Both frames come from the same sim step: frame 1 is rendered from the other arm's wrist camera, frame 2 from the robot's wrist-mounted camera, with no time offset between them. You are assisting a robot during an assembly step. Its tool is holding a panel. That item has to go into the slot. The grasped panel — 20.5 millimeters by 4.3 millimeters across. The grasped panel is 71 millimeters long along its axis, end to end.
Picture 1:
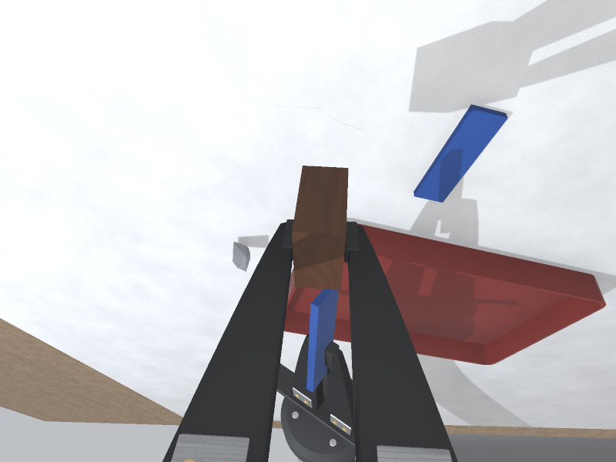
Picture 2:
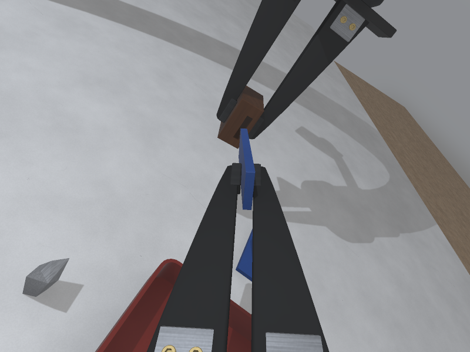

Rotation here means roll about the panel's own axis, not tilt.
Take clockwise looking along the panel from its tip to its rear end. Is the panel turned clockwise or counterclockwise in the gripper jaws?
counterclockwise
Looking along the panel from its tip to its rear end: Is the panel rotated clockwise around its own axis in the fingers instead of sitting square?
no
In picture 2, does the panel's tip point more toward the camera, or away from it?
away
